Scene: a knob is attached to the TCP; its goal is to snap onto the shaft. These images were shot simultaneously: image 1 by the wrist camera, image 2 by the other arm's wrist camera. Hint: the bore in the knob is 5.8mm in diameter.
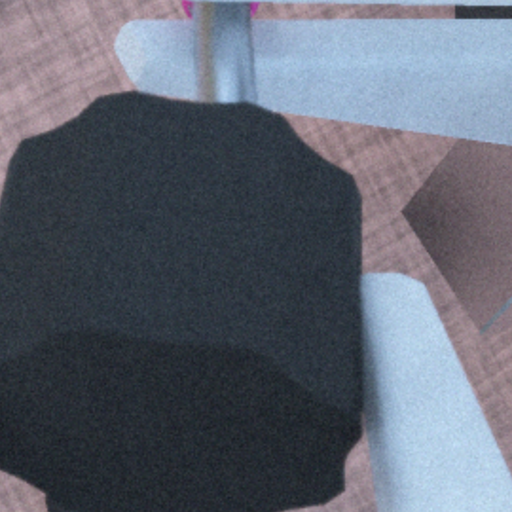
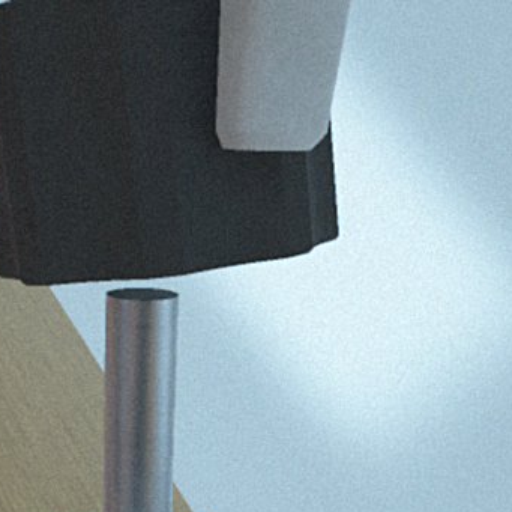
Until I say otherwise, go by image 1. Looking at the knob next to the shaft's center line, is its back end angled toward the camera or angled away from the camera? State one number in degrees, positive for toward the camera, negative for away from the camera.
-5.7
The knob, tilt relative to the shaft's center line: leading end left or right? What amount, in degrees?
Right, 6.0°
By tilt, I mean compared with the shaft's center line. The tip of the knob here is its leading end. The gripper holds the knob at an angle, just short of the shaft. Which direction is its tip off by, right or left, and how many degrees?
Right, 6.0 degrees
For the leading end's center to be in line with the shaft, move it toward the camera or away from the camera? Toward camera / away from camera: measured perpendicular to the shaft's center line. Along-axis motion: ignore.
Away
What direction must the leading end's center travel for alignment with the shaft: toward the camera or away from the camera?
Away
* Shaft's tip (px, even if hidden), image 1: [233, 223]
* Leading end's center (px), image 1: [181, 207]
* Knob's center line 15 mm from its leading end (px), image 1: [161, 383]
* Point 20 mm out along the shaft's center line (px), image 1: [245, 444]
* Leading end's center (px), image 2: [166, 258]
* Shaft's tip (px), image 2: [142, 293]
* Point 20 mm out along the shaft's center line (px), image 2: [149, 12]
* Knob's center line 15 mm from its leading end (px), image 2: [145, 63]
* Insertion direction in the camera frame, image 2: [-0.01, 0.97, 0.26]
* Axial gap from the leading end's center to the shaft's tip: 1.9 mm
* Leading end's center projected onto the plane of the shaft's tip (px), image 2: [165, 282]
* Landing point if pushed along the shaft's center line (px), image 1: [181, 188]
